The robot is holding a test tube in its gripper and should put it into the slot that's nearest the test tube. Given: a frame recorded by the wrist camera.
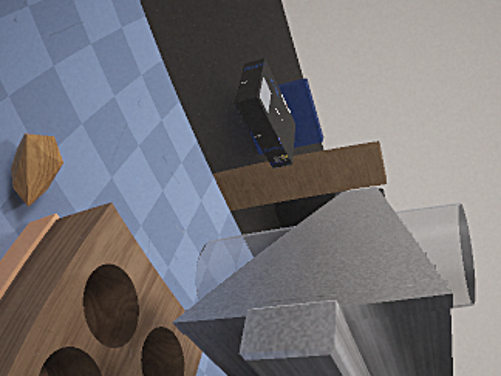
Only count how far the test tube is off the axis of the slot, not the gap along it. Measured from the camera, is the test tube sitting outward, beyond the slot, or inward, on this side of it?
Outward

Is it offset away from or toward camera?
Away

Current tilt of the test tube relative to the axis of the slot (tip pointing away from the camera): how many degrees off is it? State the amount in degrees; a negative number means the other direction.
0

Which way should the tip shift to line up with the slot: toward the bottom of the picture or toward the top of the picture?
down
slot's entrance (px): [112, 305]
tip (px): [217, 286]
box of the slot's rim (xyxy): [83, 264, 138, 348]
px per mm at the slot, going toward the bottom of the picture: 2.9
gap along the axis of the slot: 43.6 mm
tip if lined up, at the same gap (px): [216, 294]
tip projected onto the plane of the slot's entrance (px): [114, 298]
